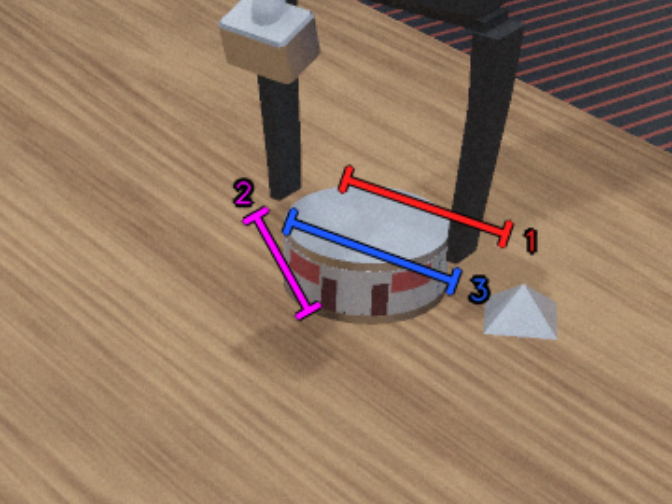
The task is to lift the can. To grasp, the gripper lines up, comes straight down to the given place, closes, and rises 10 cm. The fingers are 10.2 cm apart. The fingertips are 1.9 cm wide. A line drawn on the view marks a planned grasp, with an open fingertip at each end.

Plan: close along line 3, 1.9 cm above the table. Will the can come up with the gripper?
Yes
